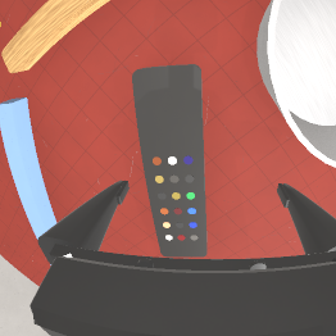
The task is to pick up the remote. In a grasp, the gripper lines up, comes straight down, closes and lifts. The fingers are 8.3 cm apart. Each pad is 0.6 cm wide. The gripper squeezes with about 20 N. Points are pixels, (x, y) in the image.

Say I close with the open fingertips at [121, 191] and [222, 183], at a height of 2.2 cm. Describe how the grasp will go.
The fingers miss it, and close on air.
